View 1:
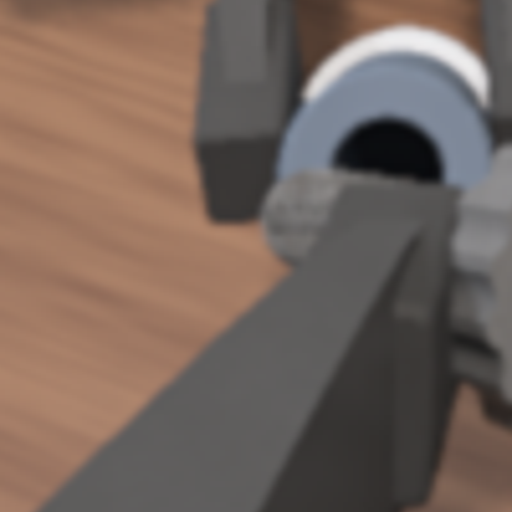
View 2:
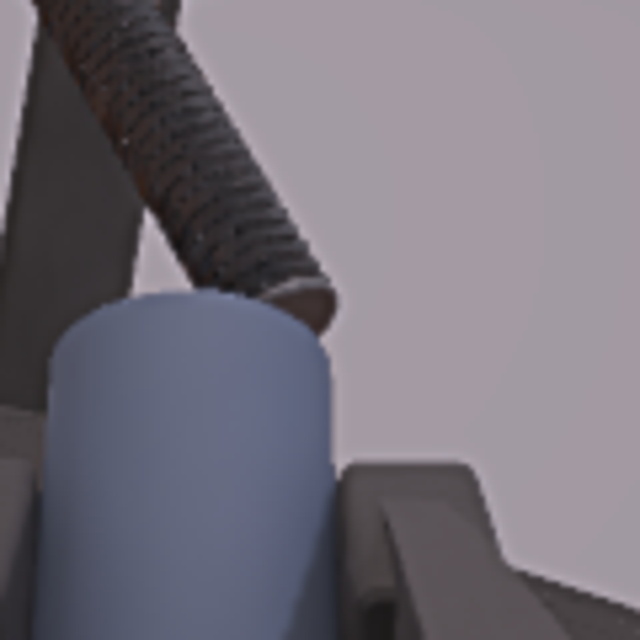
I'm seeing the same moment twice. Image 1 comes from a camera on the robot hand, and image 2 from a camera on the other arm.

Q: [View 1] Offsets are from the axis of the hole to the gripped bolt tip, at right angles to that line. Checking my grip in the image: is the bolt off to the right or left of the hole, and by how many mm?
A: Left, 5.6 mm
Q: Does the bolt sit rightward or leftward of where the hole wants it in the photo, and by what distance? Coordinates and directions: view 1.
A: Leftward, 5.6 mm
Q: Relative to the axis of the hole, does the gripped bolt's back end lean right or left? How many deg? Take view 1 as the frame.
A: Right, 25°
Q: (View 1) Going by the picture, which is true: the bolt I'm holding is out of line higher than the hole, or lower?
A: lower
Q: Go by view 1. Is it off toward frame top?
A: No
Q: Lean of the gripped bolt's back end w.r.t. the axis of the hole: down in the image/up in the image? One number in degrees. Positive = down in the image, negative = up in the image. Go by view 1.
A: -2
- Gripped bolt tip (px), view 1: [309, 219]
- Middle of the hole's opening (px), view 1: [387, 173]
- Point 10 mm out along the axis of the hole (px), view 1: [381, 187]
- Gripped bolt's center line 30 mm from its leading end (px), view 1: [482, 258]
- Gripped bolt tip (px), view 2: [286, 327]
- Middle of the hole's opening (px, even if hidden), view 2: [191, 369]
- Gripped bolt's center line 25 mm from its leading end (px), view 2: [127, 58]
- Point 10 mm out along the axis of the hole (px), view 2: [194, 236]
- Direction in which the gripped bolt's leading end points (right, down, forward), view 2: [0.42, 0.71, -0.56]
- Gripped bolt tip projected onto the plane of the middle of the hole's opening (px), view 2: [287, 393]
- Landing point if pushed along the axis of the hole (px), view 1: [315, 211]
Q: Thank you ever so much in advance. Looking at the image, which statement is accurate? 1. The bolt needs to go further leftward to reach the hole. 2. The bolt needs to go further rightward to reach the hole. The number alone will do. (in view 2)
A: 1
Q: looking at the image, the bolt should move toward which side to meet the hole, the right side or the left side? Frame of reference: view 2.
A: the left side
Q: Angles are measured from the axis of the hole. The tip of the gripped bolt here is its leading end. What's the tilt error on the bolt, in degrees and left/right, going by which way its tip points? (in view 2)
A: 25° right
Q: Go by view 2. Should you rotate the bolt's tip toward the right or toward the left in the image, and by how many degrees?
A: Toward the left, 25°
